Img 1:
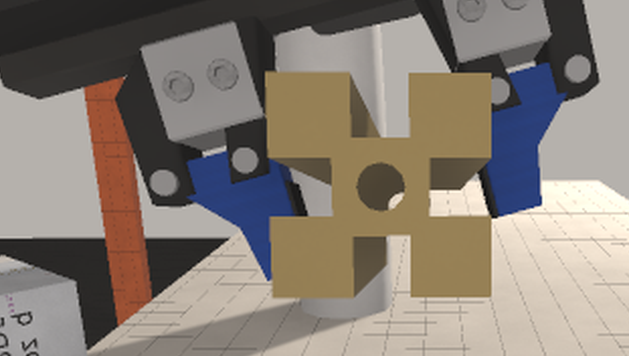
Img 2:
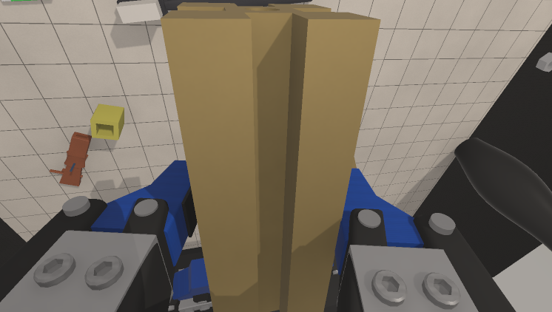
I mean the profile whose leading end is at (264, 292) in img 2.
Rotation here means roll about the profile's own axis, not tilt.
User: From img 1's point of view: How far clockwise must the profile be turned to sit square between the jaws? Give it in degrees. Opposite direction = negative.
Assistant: -15
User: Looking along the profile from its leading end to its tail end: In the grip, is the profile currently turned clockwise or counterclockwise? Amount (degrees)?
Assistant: 15° clockwise
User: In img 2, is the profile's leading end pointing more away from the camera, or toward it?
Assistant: away
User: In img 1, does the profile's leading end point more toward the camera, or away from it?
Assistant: toward
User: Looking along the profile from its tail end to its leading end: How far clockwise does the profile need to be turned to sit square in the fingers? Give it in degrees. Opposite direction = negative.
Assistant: +15
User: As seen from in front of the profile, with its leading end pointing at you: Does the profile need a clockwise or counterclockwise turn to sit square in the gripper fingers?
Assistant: counterclockwise
